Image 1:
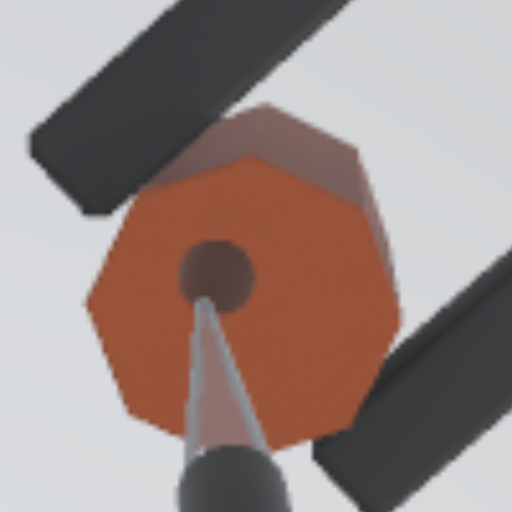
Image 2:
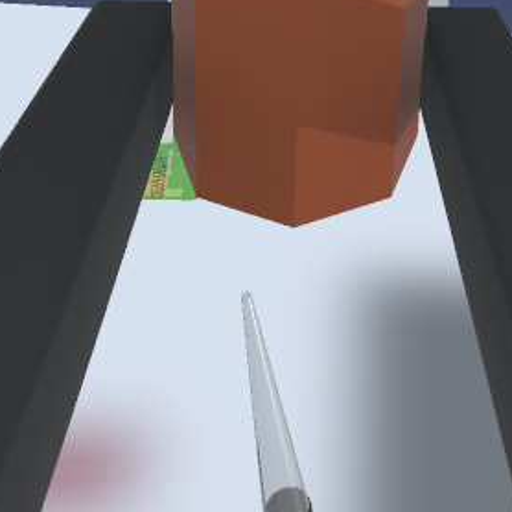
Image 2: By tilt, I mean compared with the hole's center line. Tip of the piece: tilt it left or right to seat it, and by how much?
Right by 9°
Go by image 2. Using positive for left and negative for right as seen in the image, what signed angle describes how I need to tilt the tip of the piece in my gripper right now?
-9°
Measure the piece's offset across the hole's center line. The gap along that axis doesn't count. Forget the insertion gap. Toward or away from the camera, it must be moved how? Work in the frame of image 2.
Away from the camera
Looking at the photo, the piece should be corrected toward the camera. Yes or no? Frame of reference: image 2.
No
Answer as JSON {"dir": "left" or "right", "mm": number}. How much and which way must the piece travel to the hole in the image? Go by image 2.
{"dir": "right", "mm": 1.9}
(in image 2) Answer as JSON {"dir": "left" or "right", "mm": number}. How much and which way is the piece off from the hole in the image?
{"dir": "left", "mm": 1.9}
